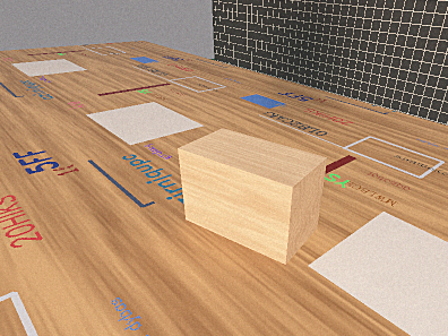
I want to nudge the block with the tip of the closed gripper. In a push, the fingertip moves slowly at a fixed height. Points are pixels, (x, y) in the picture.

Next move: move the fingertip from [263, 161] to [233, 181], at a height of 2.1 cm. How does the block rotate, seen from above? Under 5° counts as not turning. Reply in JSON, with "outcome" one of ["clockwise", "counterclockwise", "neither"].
{"outcome": "counterclockwise"}
